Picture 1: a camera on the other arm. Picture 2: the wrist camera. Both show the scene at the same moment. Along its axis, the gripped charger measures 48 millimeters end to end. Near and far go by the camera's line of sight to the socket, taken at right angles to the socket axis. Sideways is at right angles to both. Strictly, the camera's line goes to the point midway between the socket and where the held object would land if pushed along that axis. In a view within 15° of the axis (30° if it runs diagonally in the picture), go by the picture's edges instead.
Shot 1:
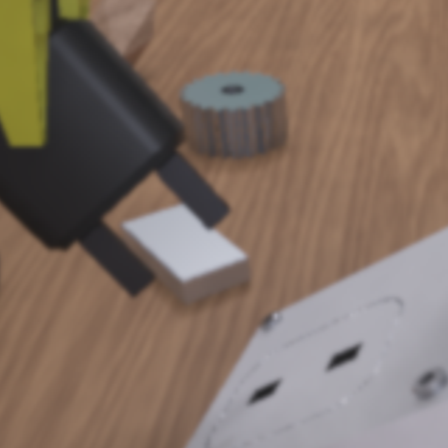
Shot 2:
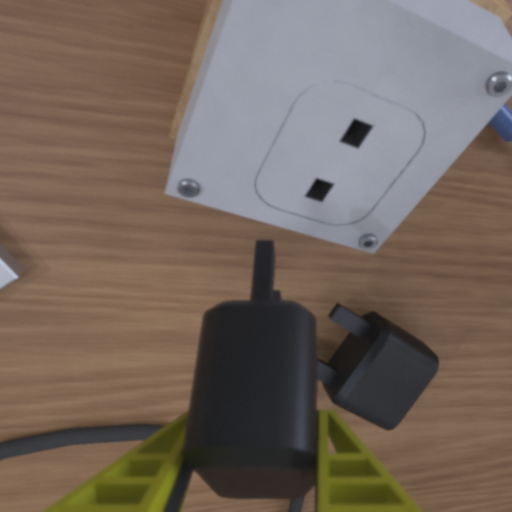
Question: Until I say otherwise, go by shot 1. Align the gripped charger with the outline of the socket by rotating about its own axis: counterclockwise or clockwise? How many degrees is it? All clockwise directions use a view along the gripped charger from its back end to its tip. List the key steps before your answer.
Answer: Across its tip, its midline runs from (135, 296) to (232, 210)
Matched to the socket, that would run from (144, 284) to (225, 221)
So it's rolled about 26° counterclockwise
So: 26° clockwise
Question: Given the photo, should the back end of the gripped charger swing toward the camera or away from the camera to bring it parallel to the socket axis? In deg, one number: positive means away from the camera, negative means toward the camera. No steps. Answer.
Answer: -4
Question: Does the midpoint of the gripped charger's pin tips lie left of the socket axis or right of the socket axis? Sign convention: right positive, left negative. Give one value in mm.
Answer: -3.1
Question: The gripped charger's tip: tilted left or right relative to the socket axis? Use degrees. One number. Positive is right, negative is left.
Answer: 4
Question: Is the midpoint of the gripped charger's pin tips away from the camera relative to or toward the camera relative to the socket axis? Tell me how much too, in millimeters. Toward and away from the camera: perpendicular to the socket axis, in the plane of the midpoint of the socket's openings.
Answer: 19.5 mm away
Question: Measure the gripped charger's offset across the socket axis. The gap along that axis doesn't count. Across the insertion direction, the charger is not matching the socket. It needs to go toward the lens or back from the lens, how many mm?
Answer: Toward the lens, 19.5 mm.
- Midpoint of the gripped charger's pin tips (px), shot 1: (183, 254)
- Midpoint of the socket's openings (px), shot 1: (302, 375)
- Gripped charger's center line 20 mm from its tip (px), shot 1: (114, 182)
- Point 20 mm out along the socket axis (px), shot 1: (242, 302)
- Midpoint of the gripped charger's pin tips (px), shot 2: (270, 272)
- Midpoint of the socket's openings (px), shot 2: (336, 163)
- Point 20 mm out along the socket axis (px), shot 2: (342, 216)
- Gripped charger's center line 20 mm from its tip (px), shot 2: (264, 348)
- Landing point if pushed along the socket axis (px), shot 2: (272, 185)
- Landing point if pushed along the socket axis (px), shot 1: (272, 361)
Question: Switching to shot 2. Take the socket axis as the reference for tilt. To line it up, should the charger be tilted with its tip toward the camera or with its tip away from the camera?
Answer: Tilt it 5° with its tip away from the camera.
